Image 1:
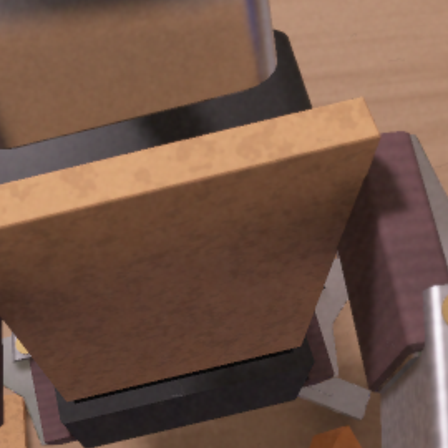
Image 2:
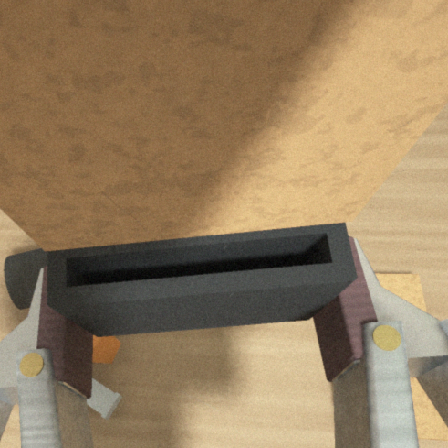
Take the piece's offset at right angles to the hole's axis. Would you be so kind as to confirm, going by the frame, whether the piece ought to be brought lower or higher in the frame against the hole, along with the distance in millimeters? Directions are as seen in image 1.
Higher, 2.2 mm

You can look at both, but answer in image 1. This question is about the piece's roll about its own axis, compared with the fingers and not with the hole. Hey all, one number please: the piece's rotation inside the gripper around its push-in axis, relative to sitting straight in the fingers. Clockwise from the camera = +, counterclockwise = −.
-7.7°

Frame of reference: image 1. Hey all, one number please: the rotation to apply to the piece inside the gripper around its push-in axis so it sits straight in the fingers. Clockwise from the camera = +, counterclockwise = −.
7.7°
